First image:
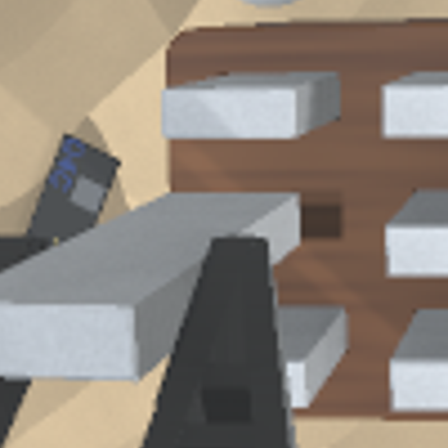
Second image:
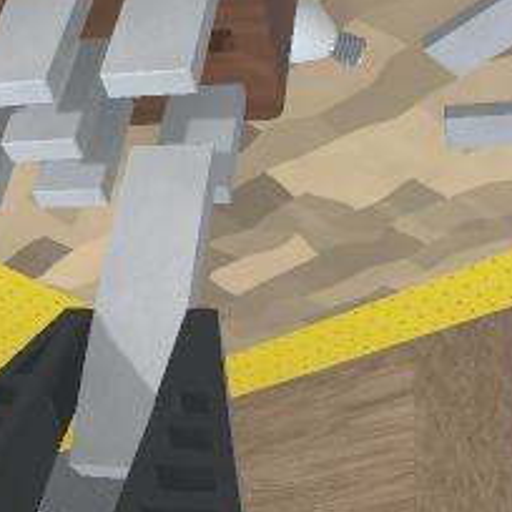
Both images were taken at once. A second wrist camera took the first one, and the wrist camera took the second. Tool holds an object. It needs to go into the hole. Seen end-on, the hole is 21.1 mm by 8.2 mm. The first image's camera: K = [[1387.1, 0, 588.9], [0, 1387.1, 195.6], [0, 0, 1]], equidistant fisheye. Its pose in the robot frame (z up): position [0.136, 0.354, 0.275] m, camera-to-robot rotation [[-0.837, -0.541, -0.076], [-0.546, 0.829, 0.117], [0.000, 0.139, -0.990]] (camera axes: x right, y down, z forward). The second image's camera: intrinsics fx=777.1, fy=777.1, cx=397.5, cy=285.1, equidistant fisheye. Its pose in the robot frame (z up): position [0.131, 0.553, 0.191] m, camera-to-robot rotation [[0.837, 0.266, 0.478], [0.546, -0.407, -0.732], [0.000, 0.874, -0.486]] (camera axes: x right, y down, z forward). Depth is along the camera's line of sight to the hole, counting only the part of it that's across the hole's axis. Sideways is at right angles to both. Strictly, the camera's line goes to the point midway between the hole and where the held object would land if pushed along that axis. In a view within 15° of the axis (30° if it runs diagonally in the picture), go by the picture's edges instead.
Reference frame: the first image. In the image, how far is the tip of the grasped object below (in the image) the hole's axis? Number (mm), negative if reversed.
-4.7
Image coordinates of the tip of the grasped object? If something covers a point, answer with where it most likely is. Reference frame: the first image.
(233, 217)
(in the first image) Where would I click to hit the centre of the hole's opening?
(282, 215)
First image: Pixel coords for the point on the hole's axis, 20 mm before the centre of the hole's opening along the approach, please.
(254, 234)
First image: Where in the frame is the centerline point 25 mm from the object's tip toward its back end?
(185, 247)
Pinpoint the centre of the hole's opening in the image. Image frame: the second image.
(193, 42)
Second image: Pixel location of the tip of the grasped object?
(175, 153)
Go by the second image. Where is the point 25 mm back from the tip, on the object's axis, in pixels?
(157, 242)
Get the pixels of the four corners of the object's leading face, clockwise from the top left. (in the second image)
(133, 146), (212, 143), (217, 160), (140, 162)
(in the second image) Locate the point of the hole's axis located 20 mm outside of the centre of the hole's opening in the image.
(180, 99)
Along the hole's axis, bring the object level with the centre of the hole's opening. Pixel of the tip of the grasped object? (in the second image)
(197, 55)
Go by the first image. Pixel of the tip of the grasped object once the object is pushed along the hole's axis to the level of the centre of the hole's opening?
(281, 187)
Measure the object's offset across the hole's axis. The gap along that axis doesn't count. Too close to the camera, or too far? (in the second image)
Too far.
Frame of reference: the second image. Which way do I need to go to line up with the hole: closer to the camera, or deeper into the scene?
Closer to the camera.
